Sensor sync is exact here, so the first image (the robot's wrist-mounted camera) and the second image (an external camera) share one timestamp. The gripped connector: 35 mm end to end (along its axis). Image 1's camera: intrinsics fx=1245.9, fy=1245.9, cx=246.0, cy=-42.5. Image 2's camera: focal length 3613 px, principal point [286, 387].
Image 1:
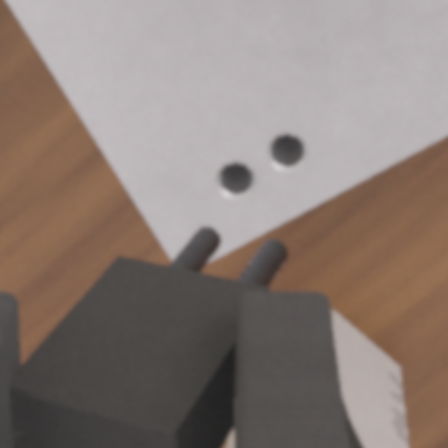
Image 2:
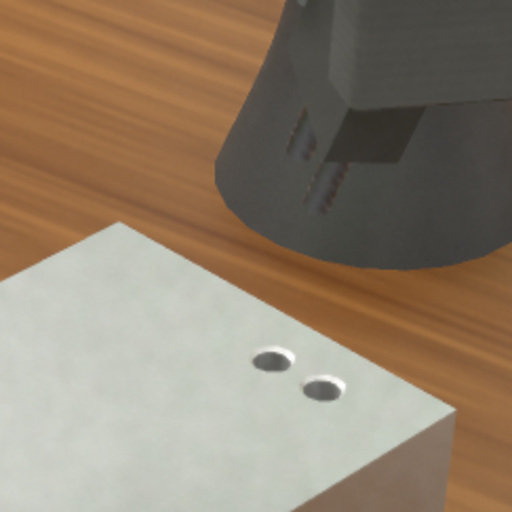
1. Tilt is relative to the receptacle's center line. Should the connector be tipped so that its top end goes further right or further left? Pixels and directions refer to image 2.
left
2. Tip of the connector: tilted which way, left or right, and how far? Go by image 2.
14° to the left
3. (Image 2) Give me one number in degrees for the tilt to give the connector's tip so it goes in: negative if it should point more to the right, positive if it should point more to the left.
-14°
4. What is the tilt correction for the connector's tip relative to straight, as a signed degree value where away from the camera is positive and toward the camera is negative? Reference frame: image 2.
-15°
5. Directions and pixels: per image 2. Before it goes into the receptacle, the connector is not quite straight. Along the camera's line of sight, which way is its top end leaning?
Toward the camera
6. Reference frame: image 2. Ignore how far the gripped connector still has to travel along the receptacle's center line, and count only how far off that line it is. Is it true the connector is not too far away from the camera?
Yes
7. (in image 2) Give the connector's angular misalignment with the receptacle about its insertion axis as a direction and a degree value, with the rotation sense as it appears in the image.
clockwise 31 deg
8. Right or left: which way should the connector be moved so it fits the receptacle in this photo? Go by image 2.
right
